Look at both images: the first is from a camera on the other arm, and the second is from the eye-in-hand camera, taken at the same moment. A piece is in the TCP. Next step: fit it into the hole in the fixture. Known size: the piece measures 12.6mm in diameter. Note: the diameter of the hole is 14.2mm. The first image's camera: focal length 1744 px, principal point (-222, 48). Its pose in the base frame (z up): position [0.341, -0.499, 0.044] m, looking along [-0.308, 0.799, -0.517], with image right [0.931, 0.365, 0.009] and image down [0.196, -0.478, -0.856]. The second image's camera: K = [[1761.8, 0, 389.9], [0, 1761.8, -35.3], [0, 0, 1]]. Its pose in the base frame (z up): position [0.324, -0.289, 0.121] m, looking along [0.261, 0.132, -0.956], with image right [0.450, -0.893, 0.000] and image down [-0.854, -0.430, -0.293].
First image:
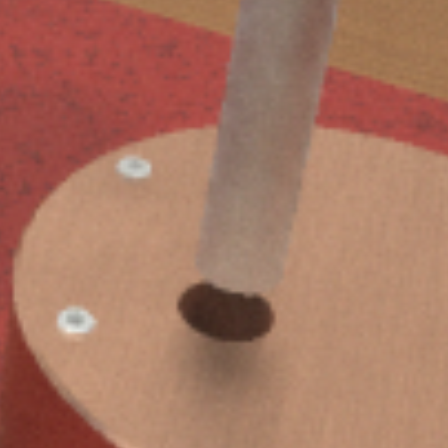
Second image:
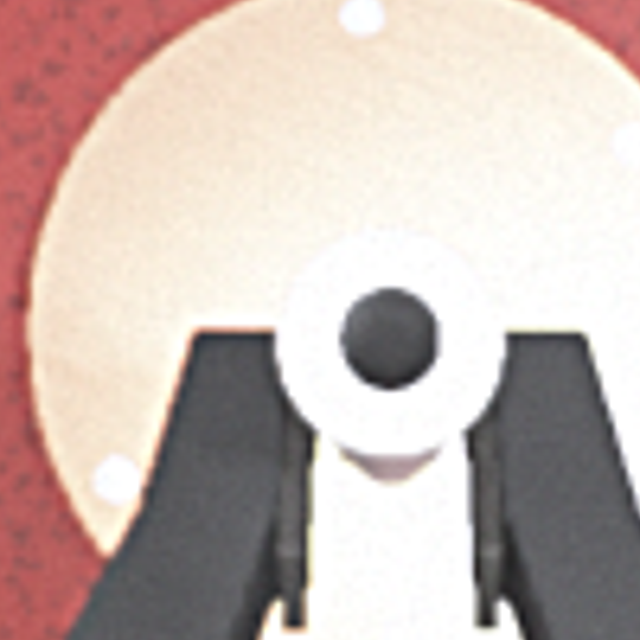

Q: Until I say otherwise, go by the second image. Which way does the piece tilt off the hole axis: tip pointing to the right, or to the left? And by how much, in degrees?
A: 0°

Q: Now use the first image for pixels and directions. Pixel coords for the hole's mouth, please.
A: (225, 310)

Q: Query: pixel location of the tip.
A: (238, 266)

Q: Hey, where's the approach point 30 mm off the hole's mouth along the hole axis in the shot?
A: (256, 144)

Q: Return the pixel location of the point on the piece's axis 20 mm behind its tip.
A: (260, 154)

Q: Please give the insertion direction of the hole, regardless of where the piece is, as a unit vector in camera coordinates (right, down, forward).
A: [-0.01, 0.86, 0.52]

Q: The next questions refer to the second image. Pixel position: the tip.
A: (390, 438)

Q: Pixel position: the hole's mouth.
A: (388, 445)

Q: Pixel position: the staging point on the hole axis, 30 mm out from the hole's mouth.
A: (388, 437)

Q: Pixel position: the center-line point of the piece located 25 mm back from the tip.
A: (390, 429)

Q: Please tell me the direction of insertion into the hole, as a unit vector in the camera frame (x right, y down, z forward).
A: [0.00, 0.29, 0.96]

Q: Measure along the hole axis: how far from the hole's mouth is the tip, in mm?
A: 8 mm

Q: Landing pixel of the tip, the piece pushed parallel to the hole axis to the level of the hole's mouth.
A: (390, 440)

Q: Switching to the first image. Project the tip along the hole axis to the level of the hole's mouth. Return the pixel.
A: (230, 311)

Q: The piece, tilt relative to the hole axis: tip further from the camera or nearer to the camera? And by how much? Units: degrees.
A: 0°

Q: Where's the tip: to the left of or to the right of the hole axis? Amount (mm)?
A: 1 mm right
